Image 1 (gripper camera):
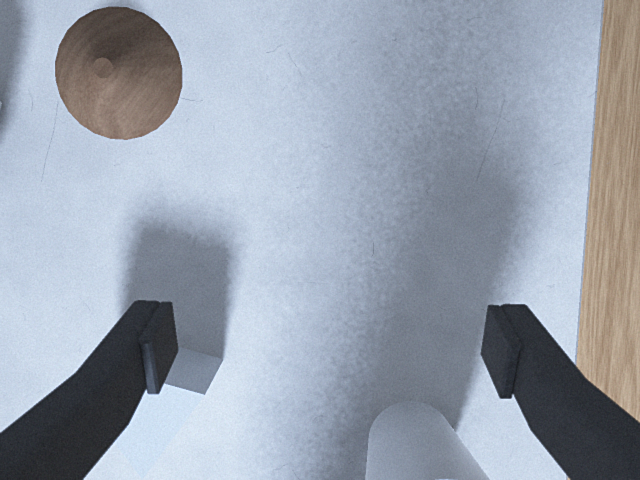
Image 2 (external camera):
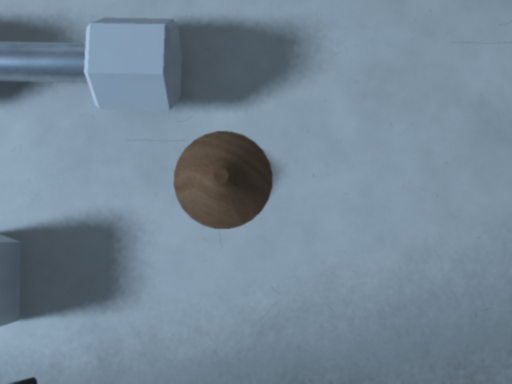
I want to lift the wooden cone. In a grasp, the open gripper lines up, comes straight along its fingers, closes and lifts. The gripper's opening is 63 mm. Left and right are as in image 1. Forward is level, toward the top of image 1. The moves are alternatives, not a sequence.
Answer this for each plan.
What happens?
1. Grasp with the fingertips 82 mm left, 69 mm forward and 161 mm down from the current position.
A finger hits the wooden cone on the way in.
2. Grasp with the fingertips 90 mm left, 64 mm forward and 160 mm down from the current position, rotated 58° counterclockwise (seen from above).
It slips out as the fingers close.
